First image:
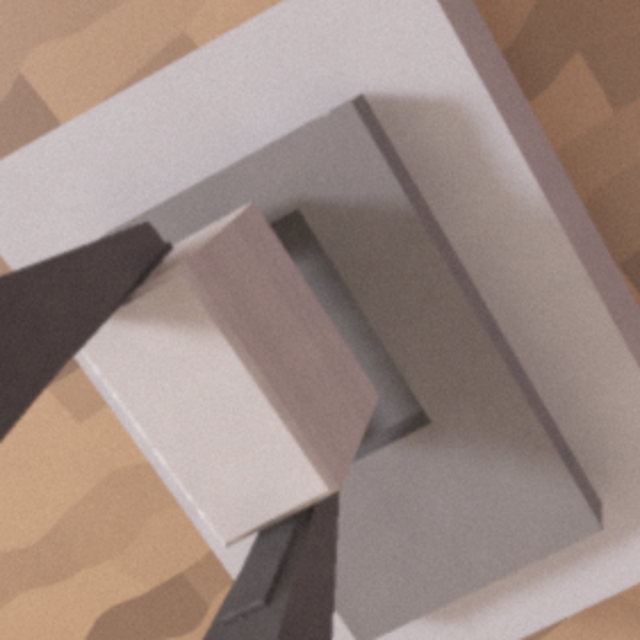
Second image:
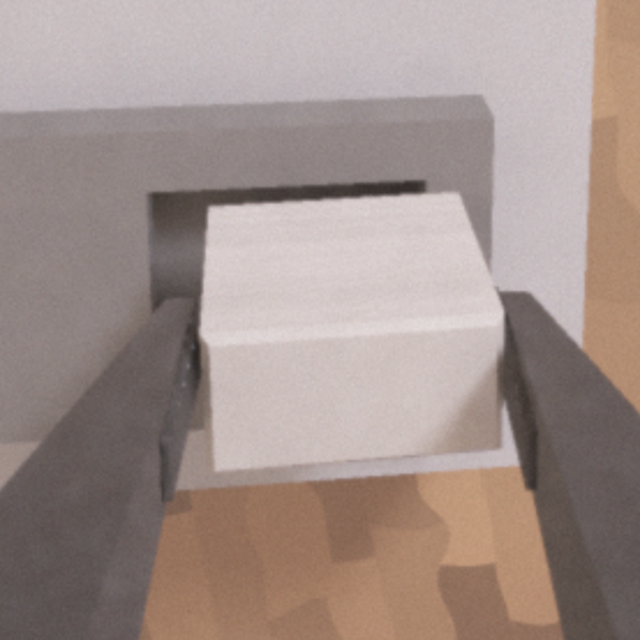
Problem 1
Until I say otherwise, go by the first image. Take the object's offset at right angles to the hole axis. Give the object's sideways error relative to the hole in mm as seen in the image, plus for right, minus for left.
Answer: -3.7 mm

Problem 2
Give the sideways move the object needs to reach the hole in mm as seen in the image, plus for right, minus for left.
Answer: +3.7 mm

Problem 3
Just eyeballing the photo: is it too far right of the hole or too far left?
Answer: It's too far left.

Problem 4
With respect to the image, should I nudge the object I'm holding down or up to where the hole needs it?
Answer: down
